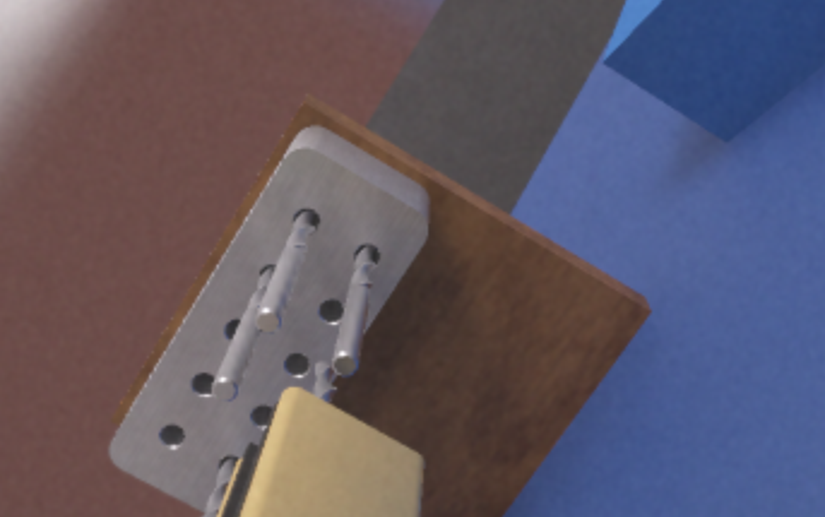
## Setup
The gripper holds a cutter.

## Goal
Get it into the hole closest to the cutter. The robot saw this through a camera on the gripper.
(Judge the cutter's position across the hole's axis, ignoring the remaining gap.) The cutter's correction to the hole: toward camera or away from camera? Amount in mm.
Toward camera, 2 mm.

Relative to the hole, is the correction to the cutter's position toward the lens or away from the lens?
Toward the lens

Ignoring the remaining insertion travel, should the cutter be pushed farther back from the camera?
No.

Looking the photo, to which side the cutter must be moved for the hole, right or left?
Left

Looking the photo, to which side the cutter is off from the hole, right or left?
Right

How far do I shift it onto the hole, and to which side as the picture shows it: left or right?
2 mm to the left

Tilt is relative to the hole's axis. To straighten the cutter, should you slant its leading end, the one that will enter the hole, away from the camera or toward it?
toward

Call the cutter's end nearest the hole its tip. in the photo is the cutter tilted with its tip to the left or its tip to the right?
left

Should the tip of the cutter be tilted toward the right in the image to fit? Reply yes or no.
yes
